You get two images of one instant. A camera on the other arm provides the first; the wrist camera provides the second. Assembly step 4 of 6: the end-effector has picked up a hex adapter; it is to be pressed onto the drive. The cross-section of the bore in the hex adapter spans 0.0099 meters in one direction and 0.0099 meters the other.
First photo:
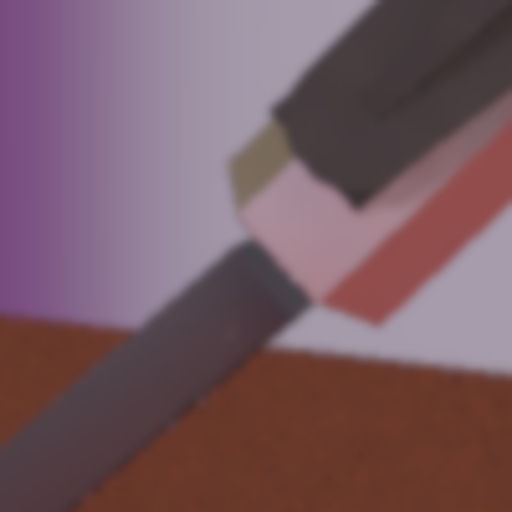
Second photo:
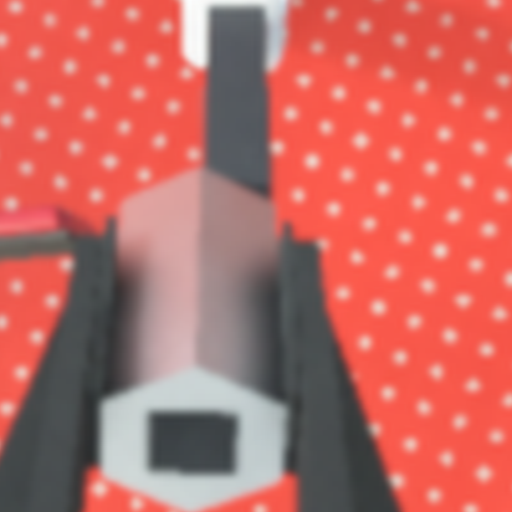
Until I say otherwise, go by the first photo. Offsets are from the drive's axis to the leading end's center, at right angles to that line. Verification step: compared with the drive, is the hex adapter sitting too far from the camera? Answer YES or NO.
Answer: NO

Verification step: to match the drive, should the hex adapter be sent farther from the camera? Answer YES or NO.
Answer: YES
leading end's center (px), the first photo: (301, 246)
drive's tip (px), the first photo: (274, 276)
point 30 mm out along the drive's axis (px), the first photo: (496, 85)
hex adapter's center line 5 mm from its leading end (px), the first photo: (337, 212)
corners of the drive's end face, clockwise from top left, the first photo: (230, 247), (257, 234), (316, 304), (292, 320)
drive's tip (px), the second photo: (236, 211)
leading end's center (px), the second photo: (198, 236)
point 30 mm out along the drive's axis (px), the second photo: (236, 377)
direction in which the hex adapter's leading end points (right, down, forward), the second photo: [0.01, -0.59, 0.81]
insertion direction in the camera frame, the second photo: [0.02, -0.63, 0.78]
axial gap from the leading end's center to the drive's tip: 5.6 mm
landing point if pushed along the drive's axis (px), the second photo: (198, 208)
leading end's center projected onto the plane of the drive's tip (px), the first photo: (259, 282)
